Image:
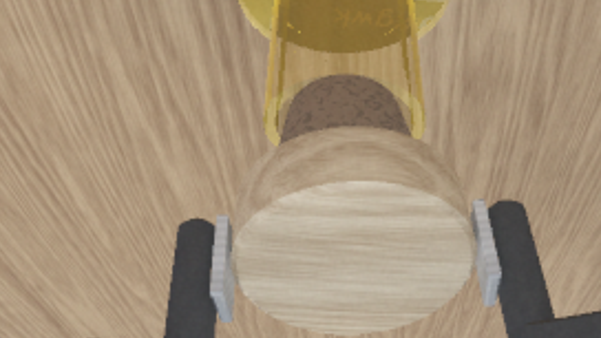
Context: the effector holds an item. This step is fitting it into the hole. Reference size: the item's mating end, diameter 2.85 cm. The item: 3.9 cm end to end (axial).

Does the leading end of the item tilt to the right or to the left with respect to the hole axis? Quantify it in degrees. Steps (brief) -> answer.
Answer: Leading end at [343, 119]
30 mm back along its center line: [351, 229]
If it were straight, that would be at [345, 251]
The difference has a component of 6.7 px to the right
At about 5.79 px/mm, that's 6.7 / 5.79 = 1.2 mm
Its tail end leans asin(1.2 / 30) = 2° that way, so its leading end points to the left
So: left, 2°

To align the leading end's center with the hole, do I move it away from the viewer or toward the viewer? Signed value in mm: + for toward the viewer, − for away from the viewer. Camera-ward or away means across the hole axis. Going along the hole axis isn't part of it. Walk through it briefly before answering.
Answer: Leading end at [343, 119], hole at [344, 126]
Gap along the axis ≈ 2.8 mm
Pushed straight in, it lands at [343, 108]
Its miss has a component of 17.9 px toward the viewer
Scale that way ≈ 2.88 px/mm
Offset = 17.9 / 2.88 = 6.2 mm
So: -6.2

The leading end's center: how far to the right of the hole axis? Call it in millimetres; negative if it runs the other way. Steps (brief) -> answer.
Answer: Leading end at [343, 119], hole at [344, 126]
Gap along the axis ≈ 2.8 mm
Pushed straight in, it lands at [343, 108]
Its miss has a component of 0.8 px to the left
Scale that way ≈ 4.84 px/mm
Offset = 0.8 / 4.84 = 0.2 mm
So: -0.2

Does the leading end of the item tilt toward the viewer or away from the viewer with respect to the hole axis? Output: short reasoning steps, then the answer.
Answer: If it were straight, the item would be seen about 53° from end-on
It's seen about 40° from end-on
Its tail end leans 53 - 40 = 13° toward the viewer, so its leading end points away from the viewer
So: away
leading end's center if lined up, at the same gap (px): [344, 136]
